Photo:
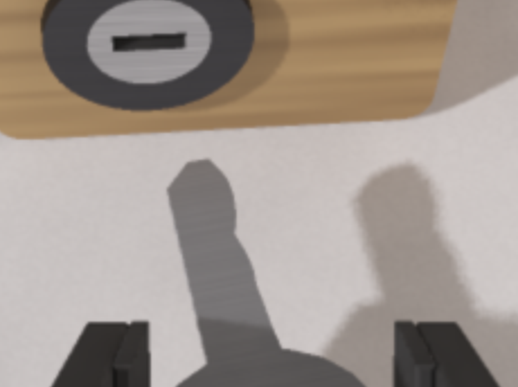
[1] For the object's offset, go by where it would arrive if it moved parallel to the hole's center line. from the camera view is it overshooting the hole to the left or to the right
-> to the right

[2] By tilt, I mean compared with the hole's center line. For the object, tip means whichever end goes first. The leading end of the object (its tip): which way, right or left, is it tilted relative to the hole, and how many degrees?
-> Left, 6°

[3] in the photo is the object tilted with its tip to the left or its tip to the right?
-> left

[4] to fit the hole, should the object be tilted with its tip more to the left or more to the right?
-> right
